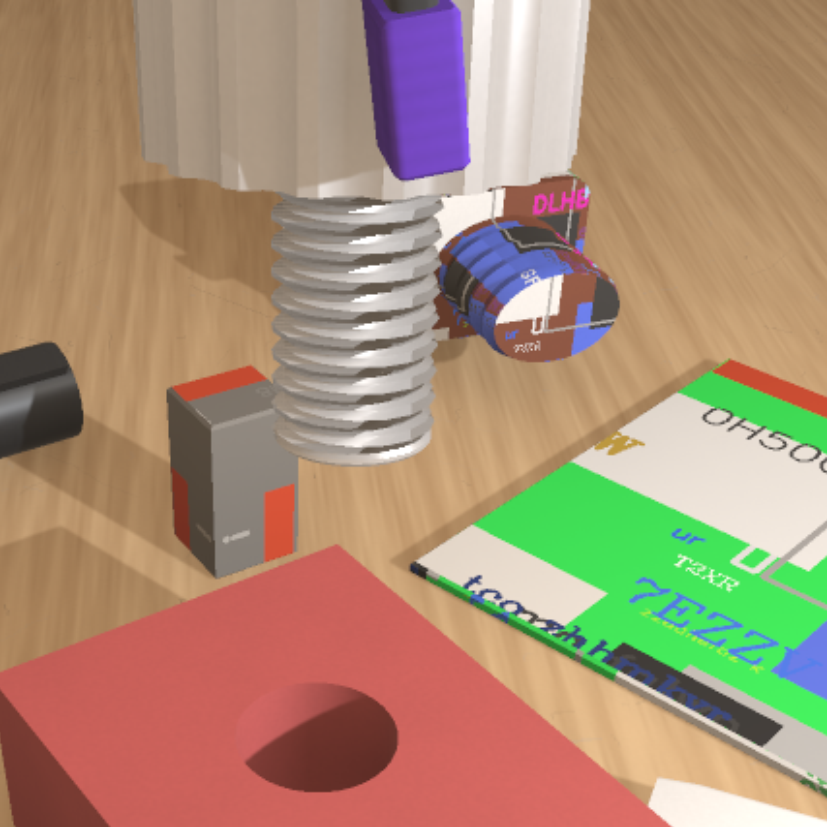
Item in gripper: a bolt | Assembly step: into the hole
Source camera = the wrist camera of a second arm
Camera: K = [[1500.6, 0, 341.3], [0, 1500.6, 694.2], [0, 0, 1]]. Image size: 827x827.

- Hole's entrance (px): [316, 735]
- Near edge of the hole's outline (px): [314, 792]
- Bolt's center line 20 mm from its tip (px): [355, 274]
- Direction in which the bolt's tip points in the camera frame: [-0.01, 0.85, 0.52]
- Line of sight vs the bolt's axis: 68°
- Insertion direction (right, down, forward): [-0.03, 0.76, 0.65]
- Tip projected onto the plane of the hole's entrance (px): [344, 653]
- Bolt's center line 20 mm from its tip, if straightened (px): [358, 284]
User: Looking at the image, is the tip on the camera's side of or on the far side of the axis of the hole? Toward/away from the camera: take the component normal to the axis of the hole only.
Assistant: Far side
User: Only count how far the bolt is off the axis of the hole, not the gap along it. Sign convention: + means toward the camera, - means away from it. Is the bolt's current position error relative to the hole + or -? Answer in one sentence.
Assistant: The error is -.
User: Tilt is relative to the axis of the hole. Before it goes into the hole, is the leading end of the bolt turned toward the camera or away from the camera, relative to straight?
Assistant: toward
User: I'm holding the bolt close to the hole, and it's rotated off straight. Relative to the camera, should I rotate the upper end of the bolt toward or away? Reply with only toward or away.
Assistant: toward
